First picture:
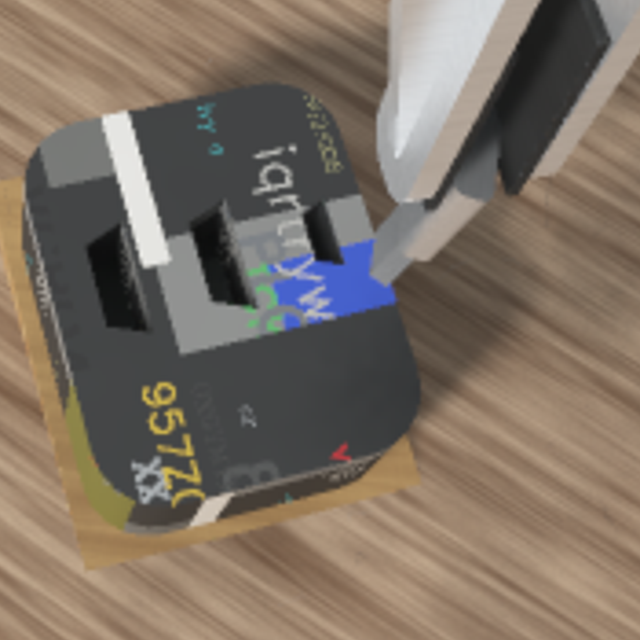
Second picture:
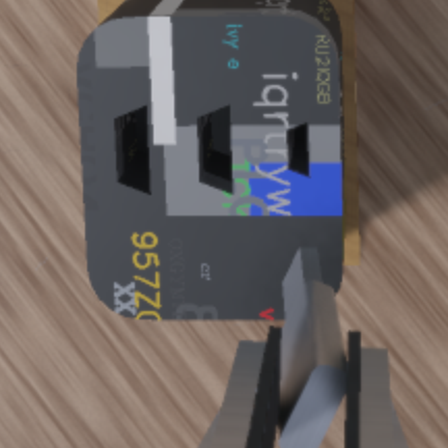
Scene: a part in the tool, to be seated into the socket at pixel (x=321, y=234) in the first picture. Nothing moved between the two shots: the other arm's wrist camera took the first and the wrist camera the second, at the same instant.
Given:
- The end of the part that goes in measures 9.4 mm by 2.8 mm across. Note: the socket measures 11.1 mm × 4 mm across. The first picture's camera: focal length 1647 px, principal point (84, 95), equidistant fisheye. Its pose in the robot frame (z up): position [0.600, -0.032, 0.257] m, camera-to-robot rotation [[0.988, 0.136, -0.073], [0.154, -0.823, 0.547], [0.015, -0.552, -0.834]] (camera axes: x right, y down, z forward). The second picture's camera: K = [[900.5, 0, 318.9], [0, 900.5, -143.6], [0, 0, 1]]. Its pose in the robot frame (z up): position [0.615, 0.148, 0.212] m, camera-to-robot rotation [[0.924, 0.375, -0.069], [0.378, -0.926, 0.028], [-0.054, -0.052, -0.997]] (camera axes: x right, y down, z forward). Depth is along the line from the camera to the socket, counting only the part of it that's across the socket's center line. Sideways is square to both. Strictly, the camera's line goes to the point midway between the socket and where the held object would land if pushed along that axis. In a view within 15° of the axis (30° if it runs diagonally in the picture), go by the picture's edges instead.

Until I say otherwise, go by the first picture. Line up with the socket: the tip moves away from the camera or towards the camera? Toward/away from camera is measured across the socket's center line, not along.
Away

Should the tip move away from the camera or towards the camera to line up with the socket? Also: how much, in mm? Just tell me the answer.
Away, 7.5 mm

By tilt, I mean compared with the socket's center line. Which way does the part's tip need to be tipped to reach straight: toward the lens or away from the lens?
Away from the lens, by 6°.

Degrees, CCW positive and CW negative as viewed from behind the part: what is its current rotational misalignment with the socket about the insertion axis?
-27°

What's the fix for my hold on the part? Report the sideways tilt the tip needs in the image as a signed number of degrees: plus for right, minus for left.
5°

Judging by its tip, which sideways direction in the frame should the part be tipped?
Right

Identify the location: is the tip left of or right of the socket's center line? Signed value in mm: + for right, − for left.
9.5

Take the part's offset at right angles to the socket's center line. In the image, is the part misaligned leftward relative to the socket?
No
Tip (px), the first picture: (381, 256)
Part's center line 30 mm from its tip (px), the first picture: (460, 170)
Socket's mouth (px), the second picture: (298, 149)
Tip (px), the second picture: (298, 267)
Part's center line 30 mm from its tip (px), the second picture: (311, 381)
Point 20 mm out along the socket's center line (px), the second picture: (290, 197)
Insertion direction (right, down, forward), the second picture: [0.05, -0.10, 0.99]
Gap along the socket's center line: 21.6 mm
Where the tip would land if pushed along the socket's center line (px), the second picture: (306, 207)
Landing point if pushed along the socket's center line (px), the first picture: (350, 302)
